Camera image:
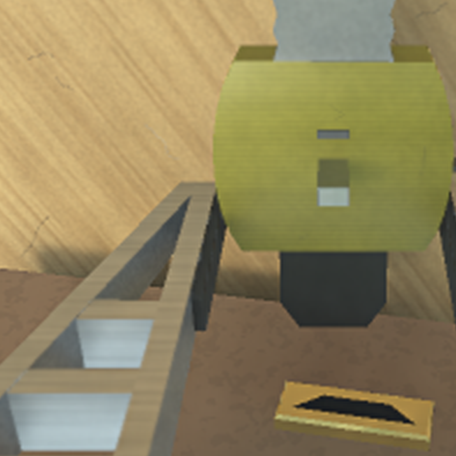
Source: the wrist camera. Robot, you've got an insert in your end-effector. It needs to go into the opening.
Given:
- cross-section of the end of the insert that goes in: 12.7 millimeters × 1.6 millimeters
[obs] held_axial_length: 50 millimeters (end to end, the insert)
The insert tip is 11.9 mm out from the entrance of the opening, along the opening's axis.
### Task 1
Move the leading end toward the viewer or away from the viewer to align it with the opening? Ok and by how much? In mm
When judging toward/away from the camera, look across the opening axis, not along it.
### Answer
2.4 mm toward
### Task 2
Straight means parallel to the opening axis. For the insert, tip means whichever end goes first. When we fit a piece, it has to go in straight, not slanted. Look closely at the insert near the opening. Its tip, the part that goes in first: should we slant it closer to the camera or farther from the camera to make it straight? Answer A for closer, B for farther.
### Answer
B
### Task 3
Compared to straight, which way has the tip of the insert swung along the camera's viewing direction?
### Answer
Toward the camera
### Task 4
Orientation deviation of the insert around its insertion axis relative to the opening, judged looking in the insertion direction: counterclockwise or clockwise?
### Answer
counterclockwise
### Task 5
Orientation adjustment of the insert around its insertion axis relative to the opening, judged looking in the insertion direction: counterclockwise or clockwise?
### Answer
clockwise
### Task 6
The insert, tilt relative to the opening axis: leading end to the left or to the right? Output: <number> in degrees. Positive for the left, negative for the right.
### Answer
0
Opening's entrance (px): (354, 407)
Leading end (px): (333, 324)
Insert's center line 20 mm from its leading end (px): (333, 177)
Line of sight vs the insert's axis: 55°
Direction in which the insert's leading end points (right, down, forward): [-0.01, 0.93, 0.36]
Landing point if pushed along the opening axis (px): (334, 393)
